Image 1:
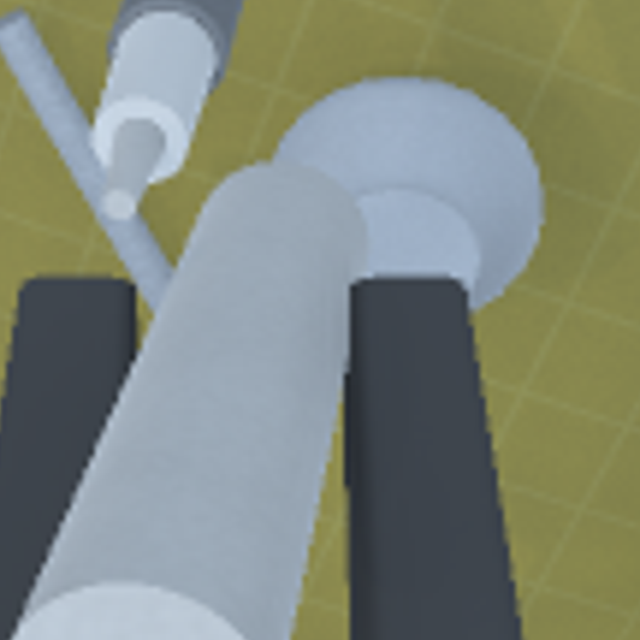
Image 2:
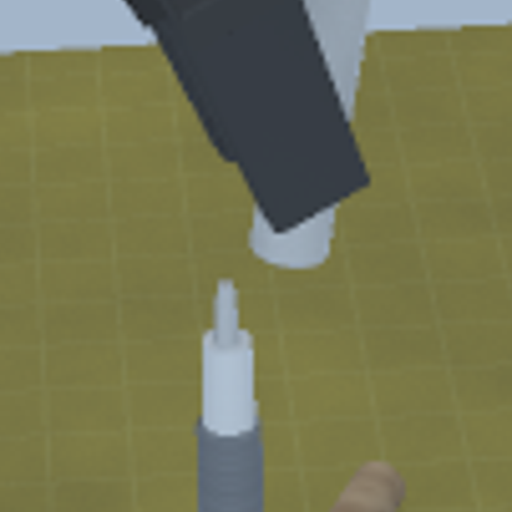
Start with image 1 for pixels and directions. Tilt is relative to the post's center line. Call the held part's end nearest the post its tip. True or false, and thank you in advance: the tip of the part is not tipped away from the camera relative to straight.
False

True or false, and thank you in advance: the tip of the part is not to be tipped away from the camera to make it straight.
True

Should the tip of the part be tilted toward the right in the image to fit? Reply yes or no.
no

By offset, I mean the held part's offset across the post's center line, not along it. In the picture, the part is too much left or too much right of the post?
Too much right

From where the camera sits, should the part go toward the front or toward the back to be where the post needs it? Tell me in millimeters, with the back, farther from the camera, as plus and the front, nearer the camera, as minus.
+7.1 mm
